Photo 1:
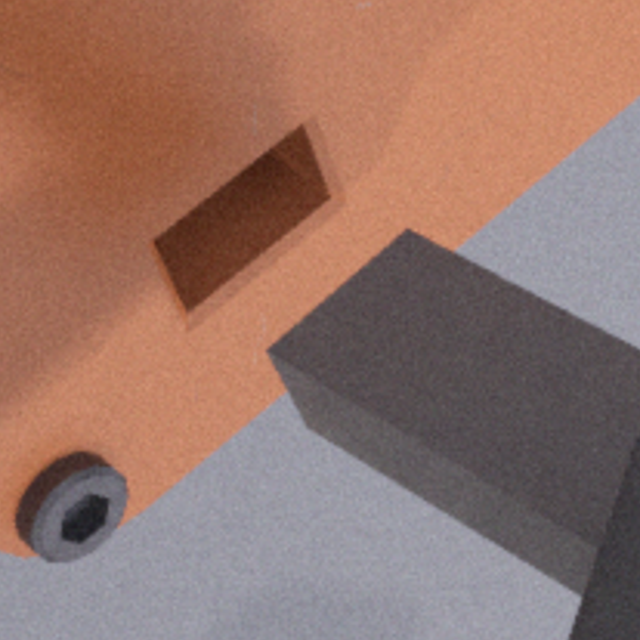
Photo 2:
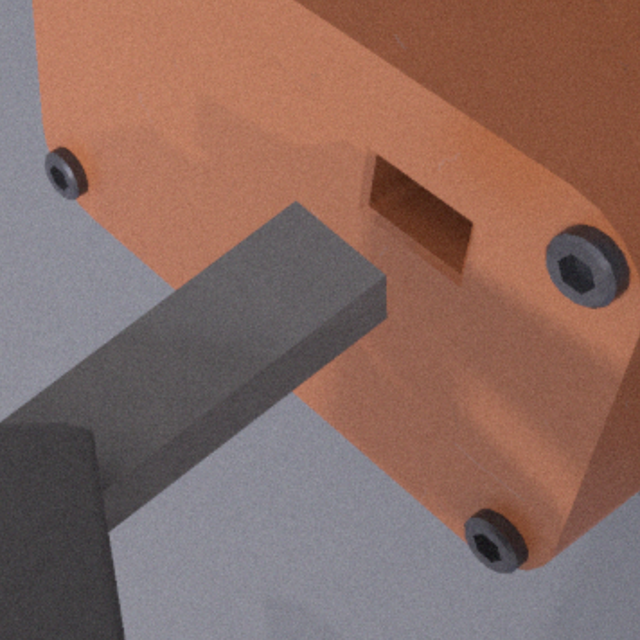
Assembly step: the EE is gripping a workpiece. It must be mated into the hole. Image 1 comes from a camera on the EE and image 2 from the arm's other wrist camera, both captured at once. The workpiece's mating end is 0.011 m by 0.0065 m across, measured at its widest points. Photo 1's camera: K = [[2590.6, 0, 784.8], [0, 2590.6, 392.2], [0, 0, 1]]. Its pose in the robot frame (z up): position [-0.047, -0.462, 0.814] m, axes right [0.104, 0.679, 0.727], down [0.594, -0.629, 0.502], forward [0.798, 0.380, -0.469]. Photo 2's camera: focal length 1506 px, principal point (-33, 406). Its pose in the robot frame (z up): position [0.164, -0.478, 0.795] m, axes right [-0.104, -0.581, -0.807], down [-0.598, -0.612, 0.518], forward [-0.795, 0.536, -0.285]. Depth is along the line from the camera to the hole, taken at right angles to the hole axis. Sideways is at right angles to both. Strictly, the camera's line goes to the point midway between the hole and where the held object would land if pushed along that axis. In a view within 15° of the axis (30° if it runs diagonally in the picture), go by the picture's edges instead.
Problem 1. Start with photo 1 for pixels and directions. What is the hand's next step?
Swing the workpiece's tail end 5 degrees toward the bottom of the picture and 9 degrees further from the camera, pivoting on its leading end. Shift the workpiece 1.1 mm toward the top of the picture and 1.4 mm nearer to the camera. Then slide it straight in.

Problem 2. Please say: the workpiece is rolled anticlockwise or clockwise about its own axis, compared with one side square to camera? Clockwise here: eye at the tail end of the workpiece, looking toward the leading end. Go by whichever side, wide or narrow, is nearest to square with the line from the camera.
Clockwise
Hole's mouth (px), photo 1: (251, 223)
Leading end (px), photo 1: (357, 328)
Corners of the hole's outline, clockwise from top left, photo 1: (159, 245), (309, 126), (338, 203), (193, 319)
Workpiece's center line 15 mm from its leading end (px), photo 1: (532, 427)
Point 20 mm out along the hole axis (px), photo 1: (483, 397)
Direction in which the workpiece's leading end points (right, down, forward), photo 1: [-0.72, -0.37, 0.59]
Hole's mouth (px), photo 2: (413, 216)
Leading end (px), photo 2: (341, 259)
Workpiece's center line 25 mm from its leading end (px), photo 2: (112, 433)
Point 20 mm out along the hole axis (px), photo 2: (243, 330)
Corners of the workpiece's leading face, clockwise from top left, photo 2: (295, 200), (386, 275), (387, 318), (300, 244)
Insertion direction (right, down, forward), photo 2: [0.81, -0.52, 0.28]
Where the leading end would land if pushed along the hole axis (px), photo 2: (421, 206)
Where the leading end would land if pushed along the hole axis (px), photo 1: (252, 248)

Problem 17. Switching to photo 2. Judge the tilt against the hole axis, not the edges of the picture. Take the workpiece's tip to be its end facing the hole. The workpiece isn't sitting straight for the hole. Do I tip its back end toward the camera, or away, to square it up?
Toward

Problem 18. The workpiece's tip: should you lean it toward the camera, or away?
away
